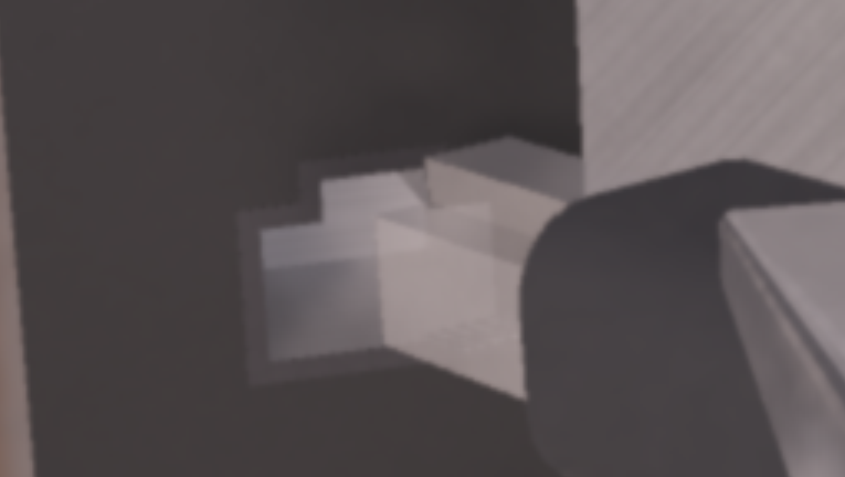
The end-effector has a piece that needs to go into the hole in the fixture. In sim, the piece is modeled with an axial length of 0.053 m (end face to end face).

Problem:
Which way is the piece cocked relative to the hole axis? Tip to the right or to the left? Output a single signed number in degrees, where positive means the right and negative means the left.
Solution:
-20.1
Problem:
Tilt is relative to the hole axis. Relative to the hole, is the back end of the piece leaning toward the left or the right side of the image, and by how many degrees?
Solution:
Toward the right side, 20.1 degrees
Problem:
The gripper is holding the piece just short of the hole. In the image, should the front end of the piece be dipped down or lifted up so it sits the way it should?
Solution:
up
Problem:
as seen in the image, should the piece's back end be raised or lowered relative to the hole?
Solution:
it should be lowered.
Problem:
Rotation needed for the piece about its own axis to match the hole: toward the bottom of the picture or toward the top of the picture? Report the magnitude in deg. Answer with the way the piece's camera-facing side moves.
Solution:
Up, 0.7°
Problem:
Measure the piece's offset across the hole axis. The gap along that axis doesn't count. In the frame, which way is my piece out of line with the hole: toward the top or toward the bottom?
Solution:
top
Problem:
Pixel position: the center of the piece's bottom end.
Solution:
(472, 253)
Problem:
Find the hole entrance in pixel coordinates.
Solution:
(379, 281)
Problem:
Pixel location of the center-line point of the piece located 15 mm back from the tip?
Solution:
(657, 316)
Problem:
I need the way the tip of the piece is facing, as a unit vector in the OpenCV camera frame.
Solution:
[-0.52, -0.19, 0.84]
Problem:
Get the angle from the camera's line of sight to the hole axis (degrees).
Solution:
22.0°
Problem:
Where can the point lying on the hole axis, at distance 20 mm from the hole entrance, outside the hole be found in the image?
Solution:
(479, 408)
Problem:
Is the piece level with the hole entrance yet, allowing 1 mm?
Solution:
No
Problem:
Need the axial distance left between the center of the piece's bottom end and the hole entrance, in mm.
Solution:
6.8 mm
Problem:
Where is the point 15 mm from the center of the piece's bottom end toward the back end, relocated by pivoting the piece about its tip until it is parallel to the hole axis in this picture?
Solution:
(555, 346)
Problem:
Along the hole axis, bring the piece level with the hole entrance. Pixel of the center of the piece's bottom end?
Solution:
(439, 214)
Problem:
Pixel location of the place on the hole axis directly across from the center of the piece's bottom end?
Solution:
(411, 322)
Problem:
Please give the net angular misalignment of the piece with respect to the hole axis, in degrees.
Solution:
20.4°
